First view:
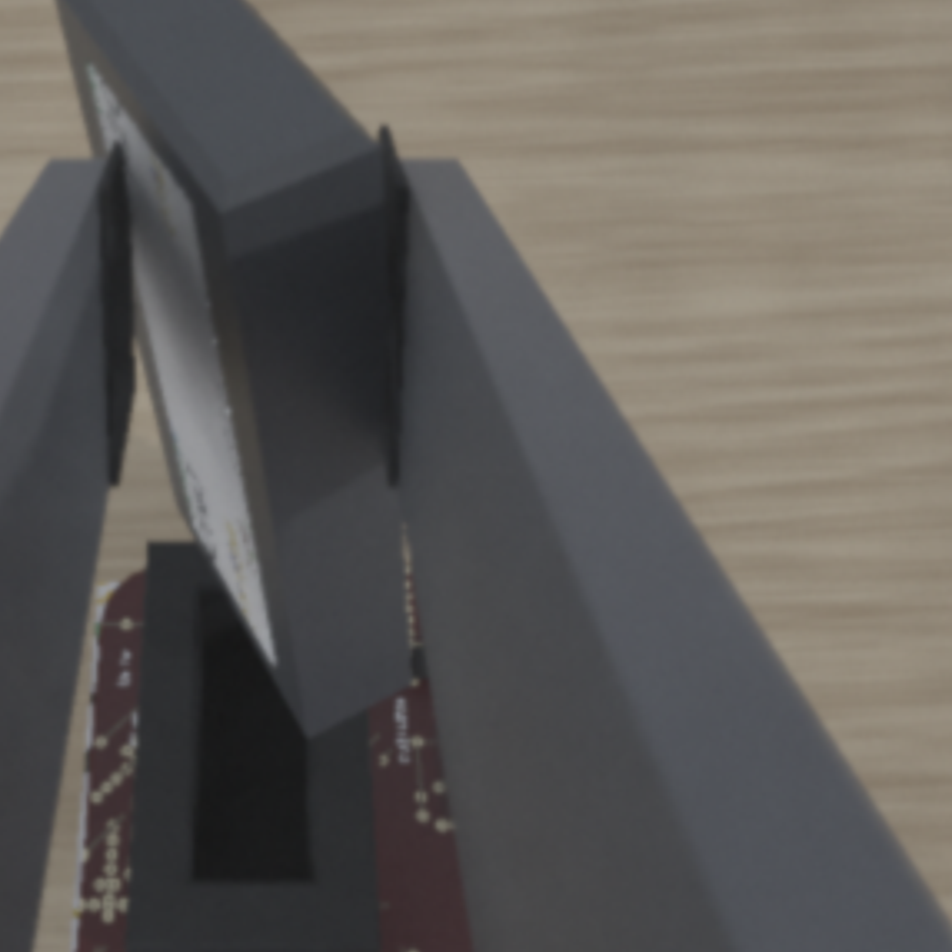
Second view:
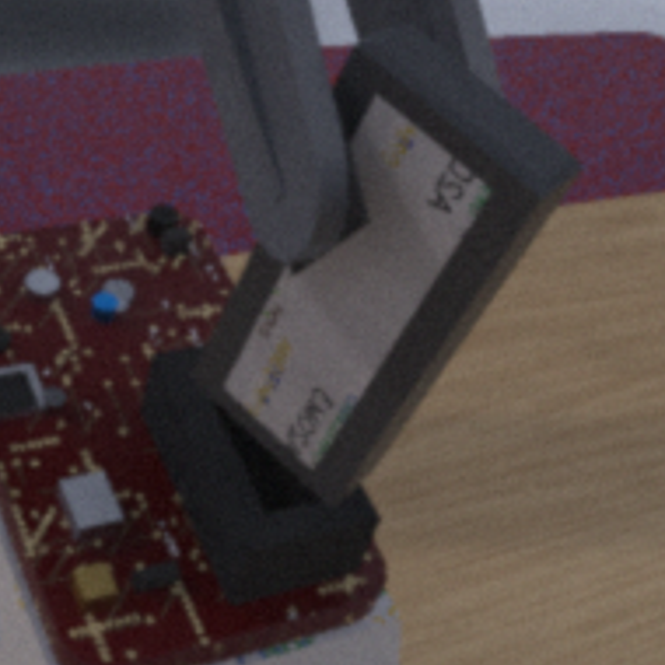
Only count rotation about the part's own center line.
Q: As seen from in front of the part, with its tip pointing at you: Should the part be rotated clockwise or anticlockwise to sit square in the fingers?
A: anticlockwise

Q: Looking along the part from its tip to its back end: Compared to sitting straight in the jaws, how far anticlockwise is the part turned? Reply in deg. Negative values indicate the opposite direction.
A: -26

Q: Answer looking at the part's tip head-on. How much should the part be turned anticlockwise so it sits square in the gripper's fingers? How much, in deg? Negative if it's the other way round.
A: 26

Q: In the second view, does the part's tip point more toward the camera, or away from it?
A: away

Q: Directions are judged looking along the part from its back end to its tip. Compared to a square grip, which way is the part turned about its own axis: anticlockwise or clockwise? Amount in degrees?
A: 26° anticlockwise
